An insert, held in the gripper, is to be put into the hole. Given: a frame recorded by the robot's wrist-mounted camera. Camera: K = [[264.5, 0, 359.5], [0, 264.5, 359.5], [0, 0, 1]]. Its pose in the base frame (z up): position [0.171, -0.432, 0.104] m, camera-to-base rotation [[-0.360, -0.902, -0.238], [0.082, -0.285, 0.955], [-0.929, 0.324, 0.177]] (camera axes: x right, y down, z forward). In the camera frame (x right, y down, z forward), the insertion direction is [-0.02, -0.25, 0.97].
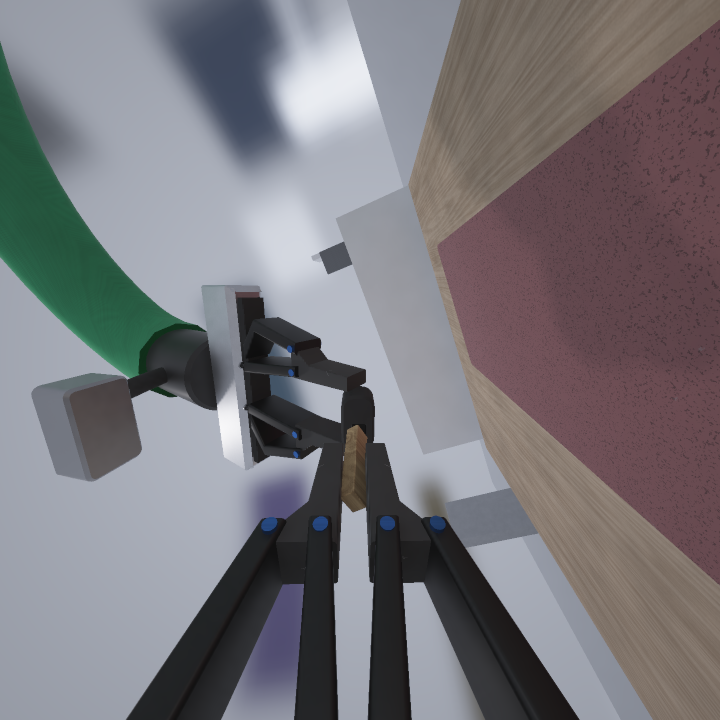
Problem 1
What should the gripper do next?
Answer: Swing the insert's back end 3° right and 10° closer to the camera, pivoting on its tip. Twist it 32° clockwise, as seen from its back end. Move the insert 0.1 cm right and 0.5 cm farther from the camera. Then push it straight in.
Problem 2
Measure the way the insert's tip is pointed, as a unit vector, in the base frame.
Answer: [0.14, 0.99, 0.00]
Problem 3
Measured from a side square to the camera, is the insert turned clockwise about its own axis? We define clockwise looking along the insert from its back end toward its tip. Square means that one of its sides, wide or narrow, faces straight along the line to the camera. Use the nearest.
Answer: No
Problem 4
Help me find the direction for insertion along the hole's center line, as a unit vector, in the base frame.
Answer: [0.00, 0.99, 0.11]
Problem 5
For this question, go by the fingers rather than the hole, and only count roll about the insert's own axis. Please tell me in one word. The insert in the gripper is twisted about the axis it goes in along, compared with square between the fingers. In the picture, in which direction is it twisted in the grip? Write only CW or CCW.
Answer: CCW
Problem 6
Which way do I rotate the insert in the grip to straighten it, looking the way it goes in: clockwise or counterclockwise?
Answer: clockwise
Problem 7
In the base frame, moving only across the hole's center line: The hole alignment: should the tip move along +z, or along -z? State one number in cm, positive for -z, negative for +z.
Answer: -0.1
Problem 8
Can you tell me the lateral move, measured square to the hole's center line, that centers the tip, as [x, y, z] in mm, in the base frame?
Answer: [-4.5, -0.1, 0.8]
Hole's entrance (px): (358, 433)
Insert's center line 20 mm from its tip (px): (355, 462)
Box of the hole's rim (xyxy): [351, 424, 366, 443]
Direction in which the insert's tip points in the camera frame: [0.03, -0.41, 0.91]
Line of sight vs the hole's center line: 30°
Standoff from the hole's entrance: 0.7 cm
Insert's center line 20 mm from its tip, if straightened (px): (357, 456)
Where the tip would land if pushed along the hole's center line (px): (357, 426)
